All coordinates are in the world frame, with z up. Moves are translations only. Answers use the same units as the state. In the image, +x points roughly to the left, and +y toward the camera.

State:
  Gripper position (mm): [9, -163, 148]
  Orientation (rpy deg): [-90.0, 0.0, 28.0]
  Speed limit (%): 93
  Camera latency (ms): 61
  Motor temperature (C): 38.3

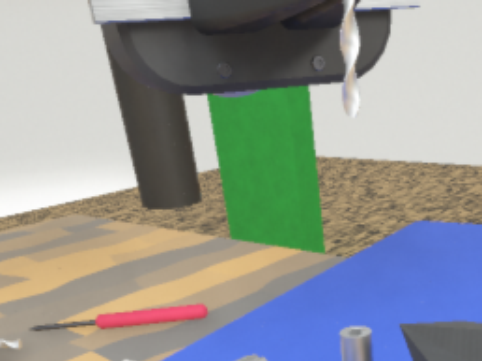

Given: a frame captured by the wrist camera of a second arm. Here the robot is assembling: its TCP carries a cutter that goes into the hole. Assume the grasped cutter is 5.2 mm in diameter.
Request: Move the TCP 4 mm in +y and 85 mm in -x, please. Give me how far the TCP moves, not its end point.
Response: [-85, 4, 0]
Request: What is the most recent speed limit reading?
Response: 93%
